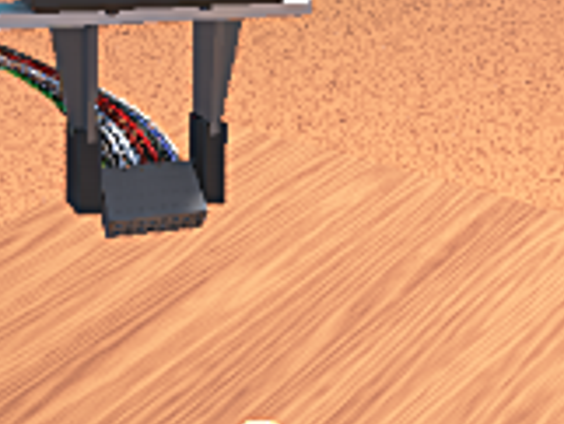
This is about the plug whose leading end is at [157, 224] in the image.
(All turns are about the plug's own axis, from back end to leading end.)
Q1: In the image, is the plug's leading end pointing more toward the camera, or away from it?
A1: Toward
